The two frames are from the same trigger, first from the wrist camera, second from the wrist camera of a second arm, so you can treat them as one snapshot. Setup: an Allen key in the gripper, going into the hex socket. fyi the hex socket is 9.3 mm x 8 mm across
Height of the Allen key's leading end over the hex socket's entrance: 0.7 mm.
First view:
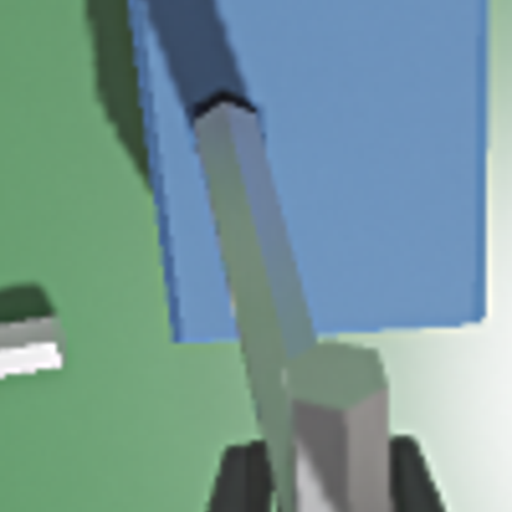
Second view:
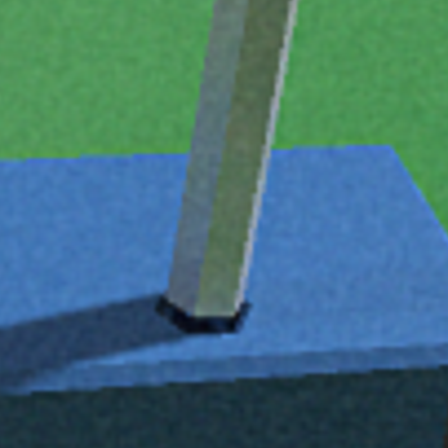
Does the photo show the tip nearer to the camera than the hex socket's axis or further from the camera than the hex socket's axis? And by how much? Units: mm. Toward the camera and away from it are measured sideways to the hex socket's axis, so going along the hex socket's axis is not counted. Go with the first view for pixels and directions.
0.0 mm
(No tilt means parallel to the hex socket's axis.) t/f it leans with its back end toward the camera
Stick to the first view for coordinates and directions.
false
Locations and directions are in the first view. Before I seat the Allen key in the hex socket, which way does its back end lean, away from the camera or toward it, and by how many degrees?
Away from the camera, by 3.5 degrees.
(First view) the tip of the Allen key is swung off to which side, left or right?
left
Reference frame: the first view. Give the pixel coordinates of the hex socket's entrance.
(225, 127)
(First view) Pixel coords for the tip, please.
(225, 130)
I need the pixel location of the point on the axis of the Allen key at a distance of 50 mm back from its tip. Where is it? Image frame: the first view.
(287, 382)
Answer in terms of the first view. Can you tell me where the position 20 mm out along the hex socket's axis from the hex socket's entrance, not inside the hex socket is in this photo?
(224, 208)
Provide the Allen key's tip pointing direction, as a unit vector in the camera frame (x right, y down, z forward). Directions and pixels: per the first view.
[-0.19, -0.67, 0.71]
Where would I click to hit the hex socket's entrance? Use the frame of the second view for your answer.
(203, 308)
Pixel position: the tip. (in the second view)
(203, 303)
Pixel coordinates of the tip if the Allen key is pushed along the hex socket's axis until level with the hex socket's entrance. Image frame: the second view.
(203, 308)
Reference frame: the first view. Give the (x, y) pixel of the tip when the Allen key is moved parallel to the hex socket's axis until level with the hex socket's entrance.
(225, 127)
